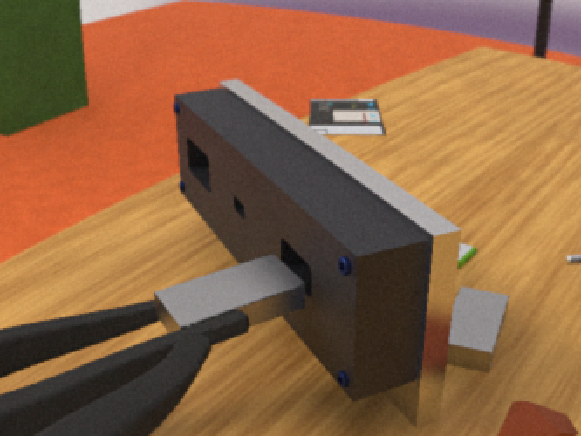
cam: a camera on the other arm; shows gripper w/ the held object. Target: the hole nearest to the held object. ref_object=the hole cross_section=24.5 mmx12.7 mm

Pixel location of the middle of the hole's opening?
(295, 267)
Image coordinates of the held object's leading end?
(288, 280)
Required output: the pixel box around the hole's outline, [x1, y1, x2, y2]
[280, 235, 311, 300]
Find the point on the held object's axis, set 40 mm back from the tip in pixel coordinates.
(179, 317)
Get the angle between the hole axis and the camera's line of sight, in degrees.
69°
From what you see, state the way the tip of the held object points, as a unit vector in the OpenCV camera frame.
[0.79, -0.32, 0.52]
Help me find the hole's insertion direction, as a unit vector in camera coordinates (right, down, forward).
[0.85, -0.25, 0.45]
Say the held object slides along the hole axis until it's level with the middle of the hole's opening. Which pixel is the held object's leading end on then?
(300, 277)
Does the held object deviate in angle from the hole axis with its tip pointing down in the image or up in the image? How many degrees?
up, 4°
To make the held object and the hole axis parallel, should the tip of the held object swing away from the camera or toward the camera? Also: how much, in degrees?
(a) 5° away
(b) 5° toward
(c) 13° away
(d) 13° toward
b
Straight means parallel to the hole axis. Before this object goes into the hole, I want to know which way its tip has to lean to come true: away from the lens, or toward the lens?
Toward the lens
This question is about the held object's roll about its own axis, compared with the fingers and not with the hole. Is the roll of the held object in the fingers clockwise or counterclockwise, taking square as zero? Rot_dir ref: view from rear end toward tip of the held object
clockwise
